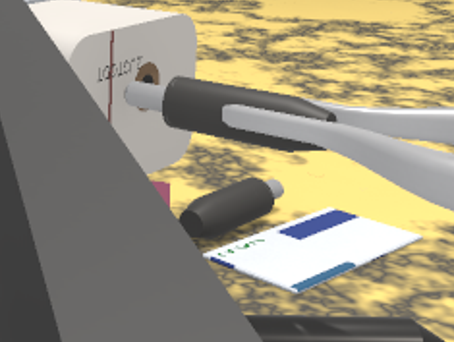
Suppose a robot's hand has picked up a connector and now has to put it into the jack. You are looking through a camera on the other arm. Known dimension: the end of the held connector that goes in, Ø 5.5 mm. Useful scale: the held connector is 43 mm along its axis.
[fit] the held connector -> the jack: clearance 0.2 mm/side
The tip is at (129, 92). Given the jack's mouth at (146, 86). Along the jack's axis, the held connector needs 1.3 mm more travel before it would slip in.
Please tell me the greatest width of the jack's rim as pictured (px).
26
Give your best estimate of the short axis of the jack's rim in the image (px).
13
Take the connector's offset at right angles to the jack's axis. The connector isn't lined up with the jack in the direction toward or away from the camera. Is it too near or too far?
Too near
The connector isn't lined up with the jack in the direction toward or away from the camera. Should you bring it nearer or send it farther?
Farther
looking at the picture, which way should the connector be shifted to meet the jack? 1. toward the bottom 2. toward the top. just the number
2
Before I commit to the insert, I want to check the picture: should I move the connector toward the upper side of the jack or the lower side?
Move it toward the upper side in the picture.
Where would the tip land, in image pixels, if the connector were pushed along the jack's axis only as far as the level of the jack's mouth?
(124, 91)
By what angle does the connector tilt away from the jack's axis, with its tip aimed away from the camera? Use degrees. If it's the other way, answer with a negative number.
-1
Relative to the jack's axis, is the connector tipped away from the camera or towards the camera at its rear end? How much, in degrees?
1° away
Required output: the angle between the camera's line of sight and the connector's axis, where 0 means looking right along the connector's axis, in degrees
60
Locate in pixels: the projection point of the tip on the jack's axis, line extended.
(151, 87)
